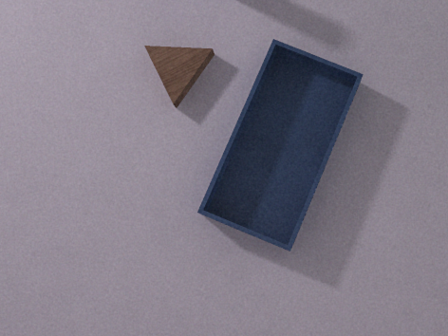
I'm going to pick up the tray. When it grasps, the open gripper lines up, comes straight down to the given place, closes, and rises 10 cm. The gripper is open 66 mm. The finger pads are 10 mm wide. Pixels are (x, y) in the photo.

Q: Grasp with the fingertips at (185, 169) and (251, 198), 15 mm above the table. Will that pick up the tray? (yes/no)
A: yes
